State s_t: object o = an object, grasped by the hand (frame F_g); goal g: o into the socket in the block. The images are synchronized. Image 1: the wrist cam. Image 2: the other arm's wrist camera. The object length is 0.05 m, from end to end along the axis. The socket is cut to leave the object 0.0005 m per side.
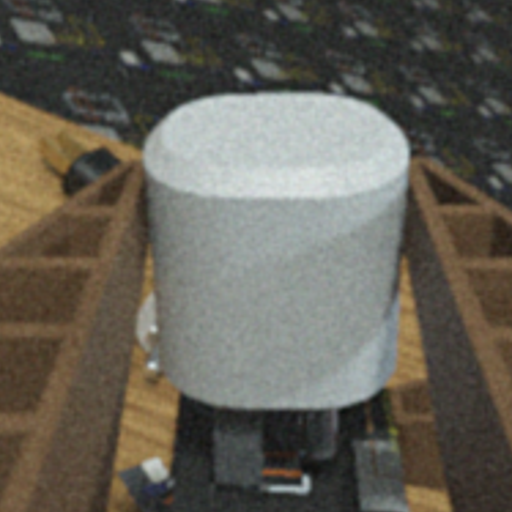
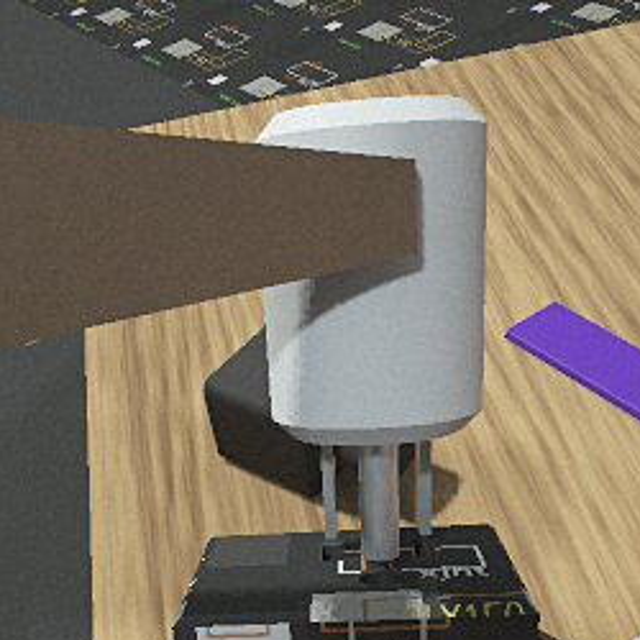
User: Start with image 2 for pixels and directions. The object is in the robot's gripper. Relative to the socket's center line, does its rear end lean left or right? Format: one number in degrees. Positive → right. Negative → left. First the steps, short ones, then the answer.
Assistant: Leading end at (378, 544)
50 mm back along its center line: (367, 118)
If it were straight, that would be at (367, 118)
The difference has a component of 0.0 px right
At about 9.0 px/mm, that's 0.0 / 9.0 = 0.0 mm
Its rear end leans asin(0.0 / 50) = 0° that way
Answer: 0
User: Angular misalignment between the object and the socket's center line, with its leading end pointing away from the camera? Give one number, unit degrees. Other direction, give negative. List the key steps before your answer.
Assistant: If it were straight, the object would be seen about 72° from end-on
It's seen about 72° from end-on
Its rear end leans 72 - 72 = 0°
Answer: 0
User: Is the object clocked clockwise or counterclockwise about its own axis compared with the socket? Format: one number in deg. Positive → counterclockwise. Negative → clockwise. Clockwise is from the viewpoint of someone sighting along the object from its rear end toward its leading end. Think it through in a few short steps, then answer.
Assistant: Across its leading end, its midline runs from (325, 546) to (432, 541)
Matched to the socket, that would run from (325, 546) to (432, 541)
So it's rolled about 0°
Answer: 0
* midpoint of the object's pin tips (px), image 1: (276, 449)
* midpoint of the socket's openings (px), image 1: (276, 461)
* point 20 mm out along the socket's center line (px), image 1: (275, 349)
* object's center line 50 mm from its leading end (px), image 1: (273, 131)
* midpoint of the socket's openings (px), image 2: (379, 560)
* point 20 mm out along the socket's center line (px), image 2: (375, 410)
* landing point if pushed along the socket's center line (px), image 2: (379, 560)
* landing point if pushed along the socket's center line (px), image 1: (276, 461)
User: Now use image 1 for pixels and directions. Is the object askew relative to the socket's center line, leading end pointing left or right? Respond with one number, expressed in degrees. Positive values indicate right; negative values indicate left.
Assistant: 0
